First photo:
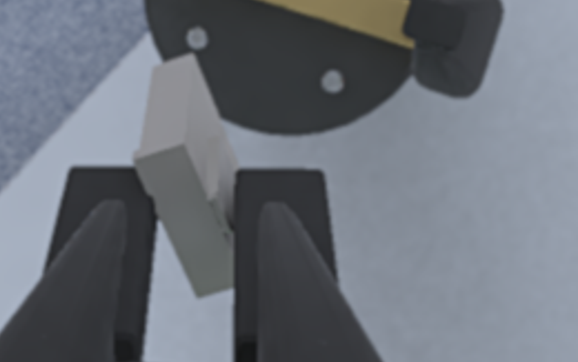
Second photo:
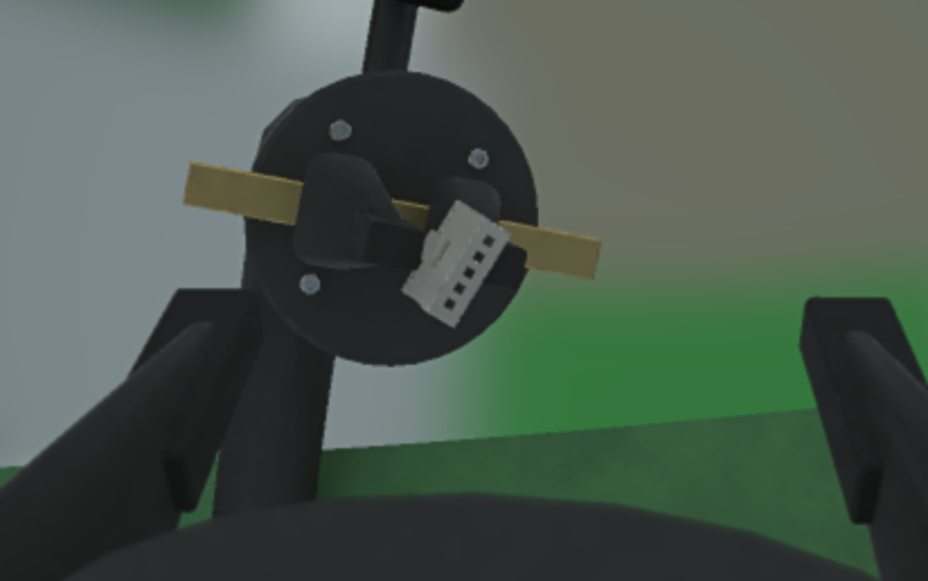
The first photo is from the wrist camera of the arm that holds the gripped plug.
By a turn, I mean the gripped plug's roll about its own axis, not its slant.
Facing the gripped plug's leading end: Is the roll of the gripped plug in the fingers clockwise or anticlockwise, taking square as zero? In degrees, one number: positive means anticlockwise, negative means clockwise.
-20.7
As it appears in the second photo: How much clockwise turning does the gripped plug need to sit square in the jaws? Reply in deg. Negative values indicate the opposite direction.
-20.7
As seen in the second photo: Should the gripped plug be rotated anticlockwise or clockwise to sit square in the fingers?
Anticlockwise
